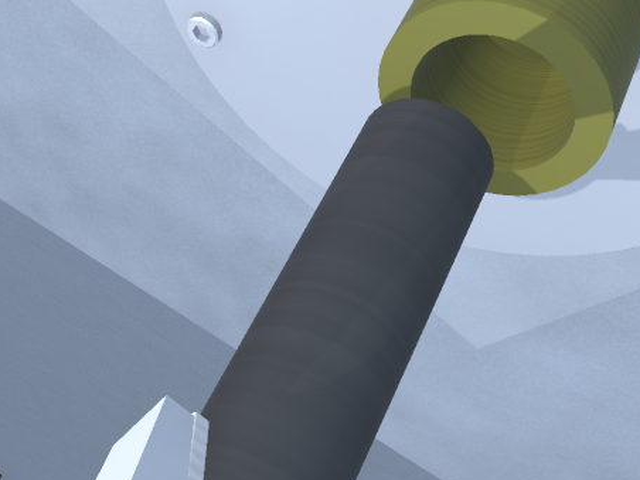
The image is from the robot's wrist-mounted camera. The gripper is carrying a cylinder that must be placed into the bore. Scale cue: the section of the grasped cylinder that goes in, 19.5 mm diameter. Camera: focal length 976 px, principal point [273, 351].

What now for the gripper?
Shift the cylinder 0.0050 m right and 0.0092 m toward the camera. Then guide it straight in.
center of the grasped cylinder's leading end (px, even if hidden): [431, 144]
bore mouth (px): [490, 106]
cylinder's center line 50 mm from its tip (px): [288, 425]
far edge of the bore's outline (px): [462, 160]
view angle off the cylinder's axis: 46°
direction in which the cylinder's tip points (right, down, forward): [0.41, -0.77, 0.49]
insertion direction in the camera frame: [0.41, -0.77, 0.49]
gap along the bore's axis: 0.0019 m
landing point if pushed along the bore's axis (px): [435, 135]
